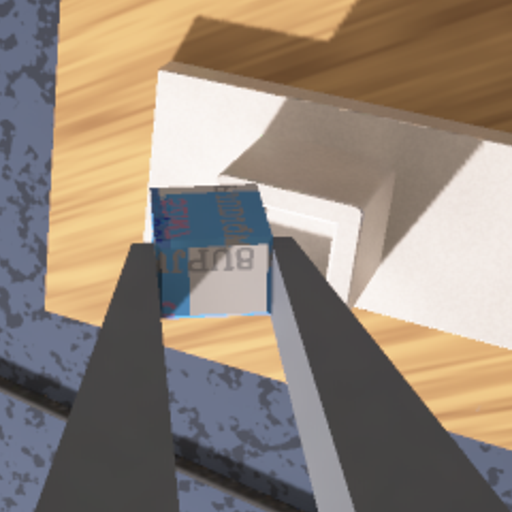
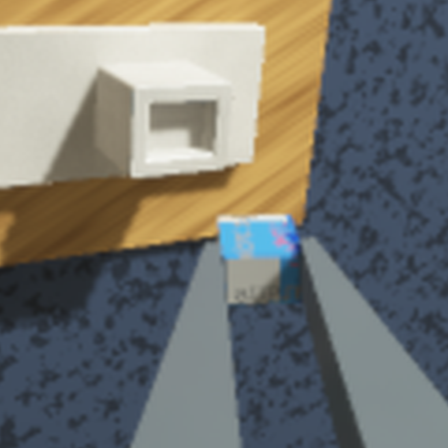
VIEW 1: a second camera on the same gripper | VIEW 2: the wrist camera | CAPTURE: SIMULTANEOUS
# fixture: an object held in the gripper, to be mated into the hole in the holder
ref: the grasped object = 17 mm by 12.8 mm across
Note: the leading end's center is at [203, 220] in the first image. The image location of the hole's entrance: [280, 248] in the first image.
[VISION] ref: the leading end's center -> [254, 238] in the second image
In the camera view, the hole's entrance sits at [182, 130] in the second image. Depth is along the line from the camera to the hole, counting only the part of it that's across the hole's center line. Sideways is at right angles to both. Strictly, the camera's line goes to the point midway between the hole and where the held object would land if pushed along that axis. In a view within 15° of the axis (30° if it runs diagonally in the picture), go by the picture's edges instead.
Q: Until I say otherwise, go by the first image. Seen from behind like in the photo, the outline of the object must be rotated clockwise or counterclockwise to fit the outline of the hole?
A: clockwise
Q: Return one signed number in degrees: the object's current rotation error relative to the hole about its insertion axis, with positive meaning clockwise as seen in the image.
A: -7
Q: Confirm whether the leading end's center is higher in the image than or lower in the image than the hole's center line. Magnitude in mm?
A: higher, 18.0 mm
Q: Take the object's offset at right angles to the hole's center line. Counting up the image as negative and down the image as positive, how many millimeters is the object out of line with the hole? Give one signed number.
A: -18.0 mm
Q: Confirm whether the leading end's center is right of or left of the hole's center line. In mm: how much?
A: left, 3.1 mm
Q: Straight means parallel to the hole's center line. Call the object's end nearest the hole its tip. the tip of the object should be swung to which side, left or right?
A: right
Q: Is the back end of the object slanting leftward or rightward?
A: It slants rightward.
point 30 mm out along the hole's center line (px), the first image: [224, 316]
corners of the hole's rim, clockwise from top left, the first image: [238, 202], [333, 226], [322, 294], [230, 269]
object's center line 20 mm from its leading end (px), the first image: [213, 276]
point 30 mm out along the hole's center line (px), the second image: [239, 167]
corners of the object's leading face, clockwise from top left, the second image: [222, 219], [286, 216], [286, 258], [223, 260]
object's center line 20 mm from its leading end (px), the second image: [261, 277]
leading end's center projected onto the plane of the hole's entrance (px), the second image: [193, 191]
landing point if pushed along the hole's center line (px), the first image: [269, 155]
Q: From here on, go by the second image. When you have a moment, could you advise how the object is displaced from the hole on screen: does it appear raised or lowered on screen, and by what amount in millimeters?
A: Lowered, 11.6 mm
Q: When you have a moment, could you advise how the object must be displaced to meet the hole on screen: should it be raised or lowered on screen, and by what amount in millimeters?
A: Raised, 11.6 mm
